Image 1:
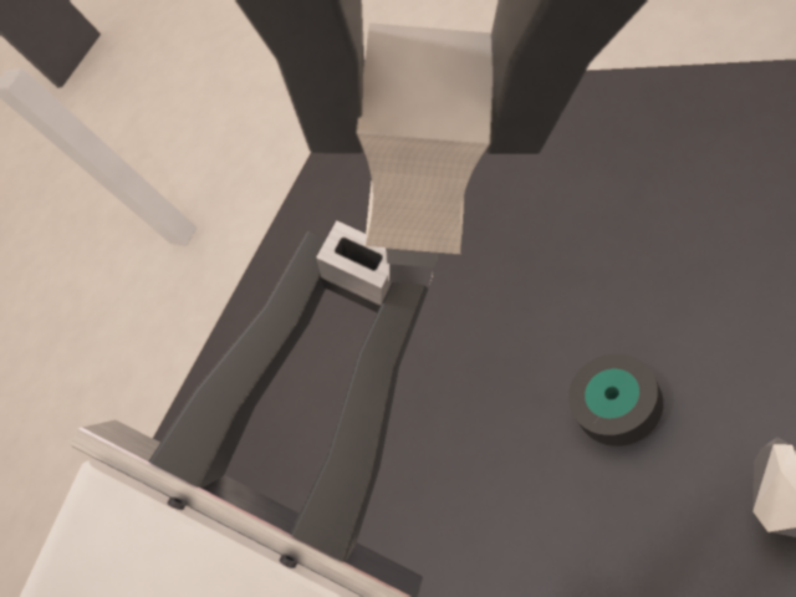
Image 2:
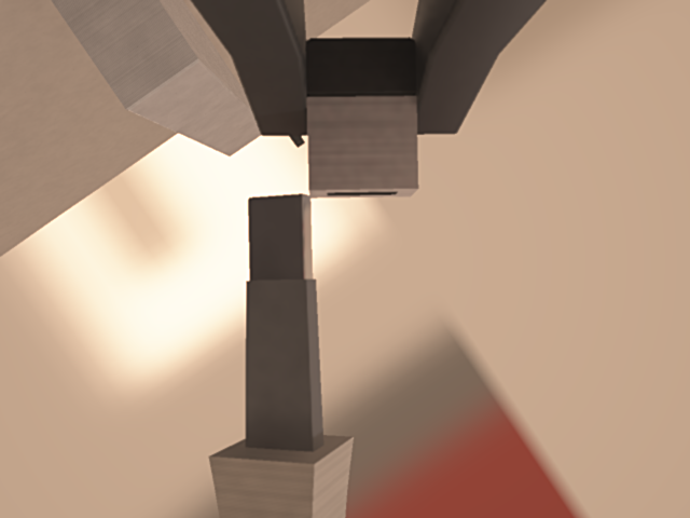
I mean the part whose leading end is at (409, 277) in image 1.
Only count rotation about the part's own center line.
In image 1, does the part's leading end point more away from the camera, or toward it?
Away
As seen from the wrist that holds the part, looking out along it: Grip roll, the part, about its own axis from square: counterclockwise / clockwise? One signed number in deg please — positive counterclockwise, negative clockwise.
-5
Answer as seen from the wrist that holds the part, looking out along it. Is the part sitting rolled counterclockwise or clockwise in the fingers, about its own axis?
Clockwise
